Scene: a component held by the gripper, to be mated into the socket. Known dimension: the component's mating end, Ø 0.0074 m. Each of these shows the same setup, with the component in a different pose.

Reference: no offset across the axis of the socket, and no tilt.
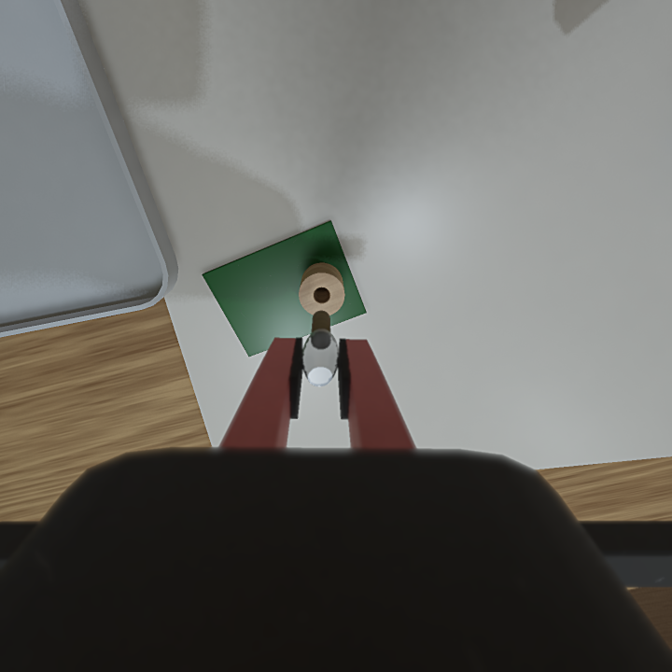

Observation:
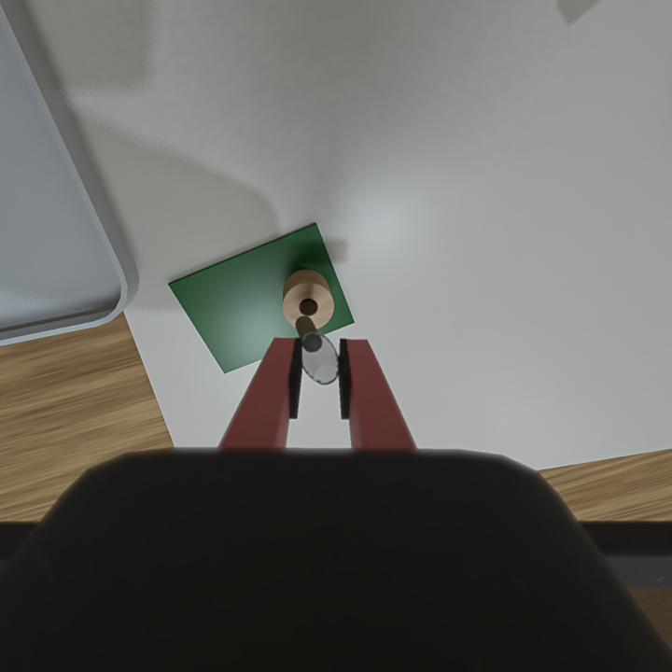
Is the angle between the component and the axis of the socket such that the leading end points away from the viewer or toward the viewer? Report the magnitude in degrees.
away, 4°
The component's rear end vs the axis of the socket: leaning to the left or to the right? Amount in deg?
right, 6°
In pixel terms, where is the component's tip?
[303, 323]

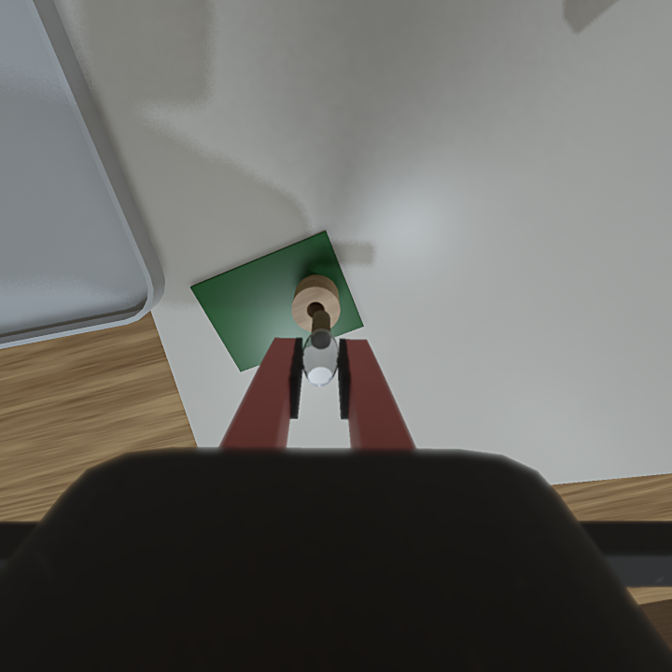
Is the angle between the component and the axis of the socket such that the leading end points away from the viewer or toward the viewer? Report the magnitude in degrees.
0°
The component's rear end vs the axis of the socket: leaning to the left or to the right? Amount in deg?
0°
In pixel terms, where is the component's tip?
[321, 318]

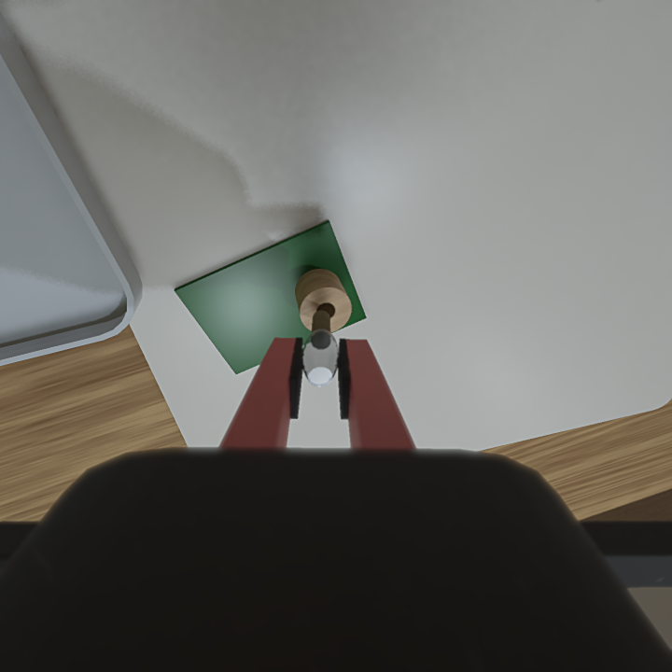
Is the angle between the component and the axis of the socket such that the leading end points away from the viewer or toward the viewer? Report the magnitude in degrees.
away, 10°
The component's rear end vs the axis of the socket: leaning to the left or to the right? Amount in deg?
left, 7°
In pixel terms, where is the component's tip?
[321, 318]

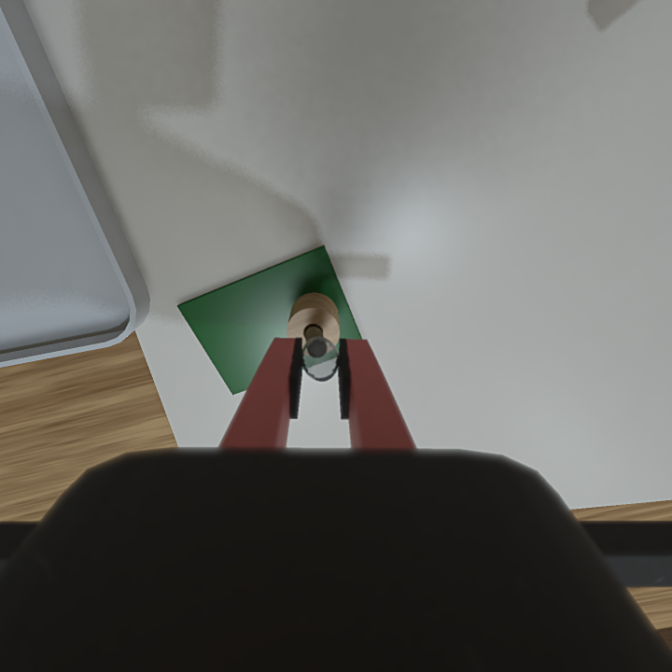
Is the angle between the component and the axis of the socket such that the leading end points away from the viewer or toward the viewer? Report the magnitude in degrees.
away, 12°
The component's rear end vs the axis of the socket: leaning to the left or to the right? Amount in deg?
right, 4°
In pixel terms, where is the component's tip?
[313, 334]

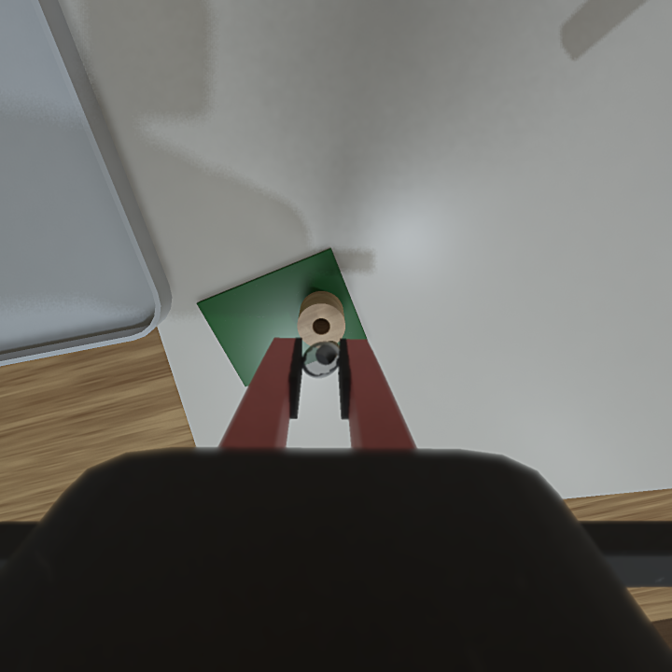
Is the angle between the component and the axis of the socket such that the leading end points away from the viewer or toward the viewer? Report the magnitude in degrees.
away, 20°
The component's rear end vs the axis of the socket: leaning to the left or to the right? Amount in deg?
left, 6°
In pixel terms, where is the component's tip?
[331, 349]

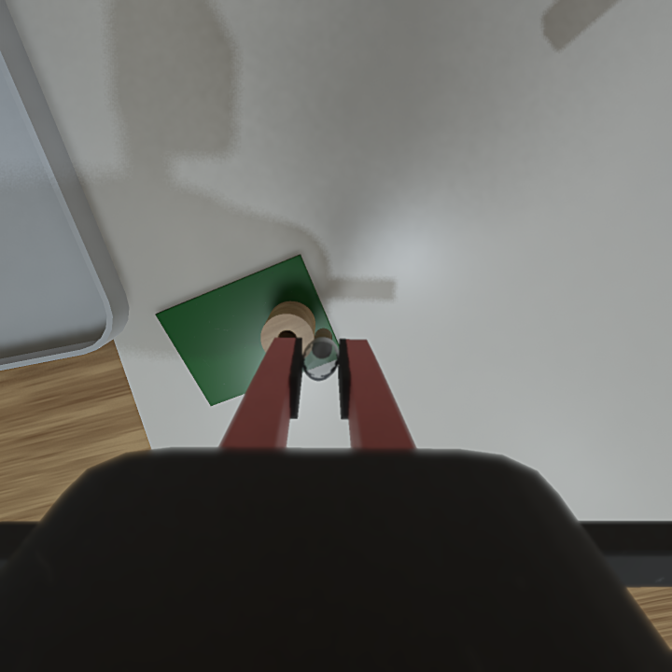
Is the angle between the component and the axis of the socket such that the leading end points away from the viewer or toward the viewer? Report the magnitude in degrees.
away, 8°
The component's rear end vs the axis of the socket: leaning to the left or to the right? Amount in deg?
left, 2°
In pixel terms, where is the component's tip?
[323, 336]

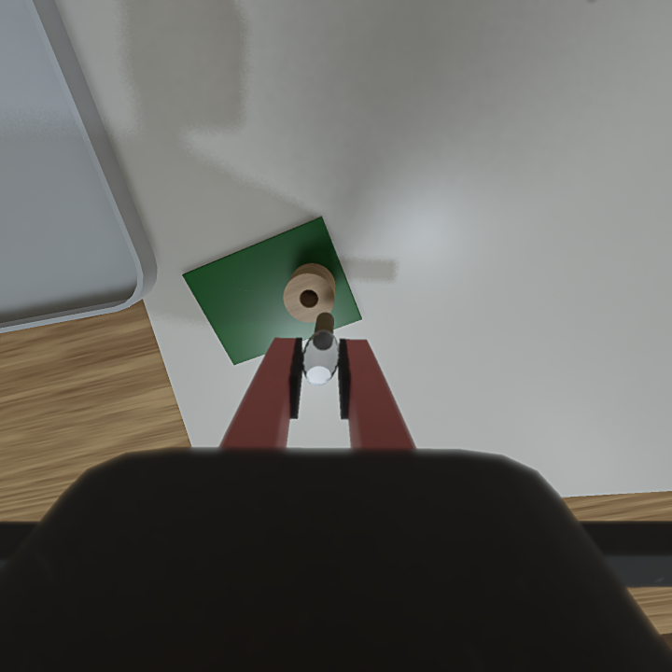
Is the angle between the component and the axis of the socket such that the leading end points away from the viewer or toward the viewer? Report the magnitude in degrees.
0°
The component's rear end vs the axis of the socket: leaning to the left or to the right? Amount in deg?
0°
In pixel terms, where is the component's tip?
[325, 320]
